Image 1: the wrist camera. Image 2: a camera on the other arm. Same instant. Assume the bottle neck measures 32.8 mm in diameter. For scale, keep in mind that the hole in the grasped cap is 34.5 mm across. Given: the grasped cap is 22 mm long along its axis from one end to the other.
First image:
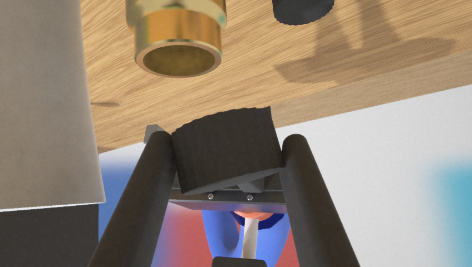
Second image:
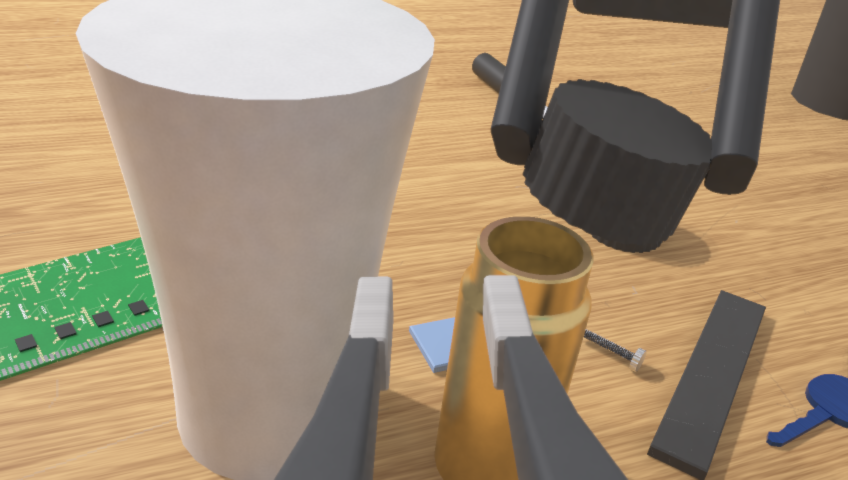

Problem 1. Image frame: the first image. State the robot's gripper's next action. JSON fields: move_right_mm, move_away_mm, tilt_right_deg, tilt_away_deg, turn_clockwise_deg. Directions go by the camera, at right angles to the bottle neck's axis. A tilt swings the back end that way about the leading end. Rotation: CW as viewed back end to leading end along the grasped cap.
{"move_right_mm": -14.0, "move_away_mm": -7.6, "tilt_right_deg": -9, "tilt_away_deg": 3, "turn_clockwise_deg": 0}
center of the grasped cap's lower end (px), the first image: (220, 127)
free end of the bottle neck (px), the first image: (179, 62)
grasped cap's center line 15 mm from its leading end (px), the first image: (230, 164)
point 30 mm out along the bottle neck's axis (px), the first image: (183, 140)
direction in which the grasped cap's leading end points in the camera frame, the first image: [-0.25, -0.94, 0.23]
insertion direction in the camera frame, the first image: [-0.08, -0.98, 0.20]
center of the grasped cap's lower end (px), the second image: (598, 196)
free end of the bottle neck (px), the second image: (535, 246)
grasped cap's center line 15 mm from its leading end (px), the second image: (623, 144)
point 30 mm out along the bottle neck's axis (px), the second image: (555, 150)
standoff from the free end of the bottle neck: 24.5 mm
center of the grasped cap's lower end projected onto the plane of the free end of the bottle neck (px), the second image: (578, 275)
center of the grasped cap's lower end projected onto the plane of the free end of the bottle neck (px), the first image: (216, 68)
